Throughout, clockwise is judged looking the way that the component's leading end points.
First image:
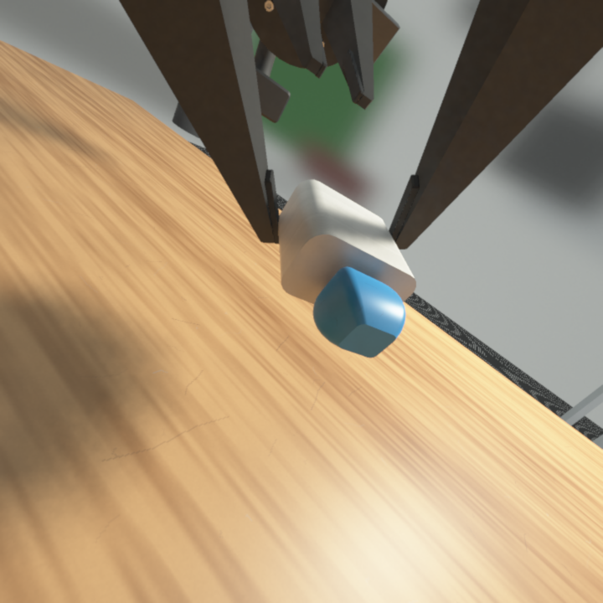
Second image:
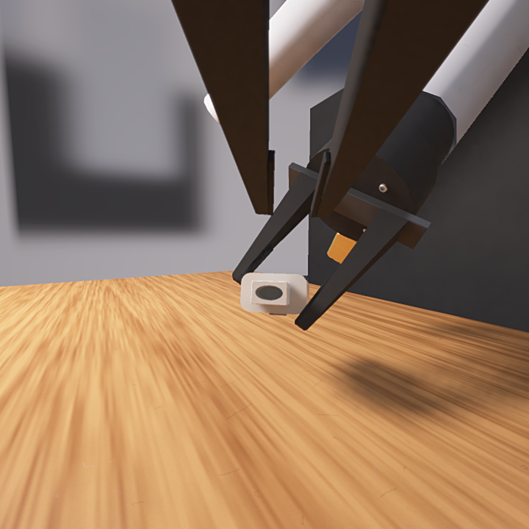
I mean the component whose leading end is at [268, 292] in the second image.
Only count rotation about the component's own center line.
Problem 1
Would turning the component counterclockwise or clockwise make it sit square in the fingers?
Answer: Counterclockwise
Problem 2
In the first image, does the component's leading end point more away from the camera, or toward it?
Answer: Away
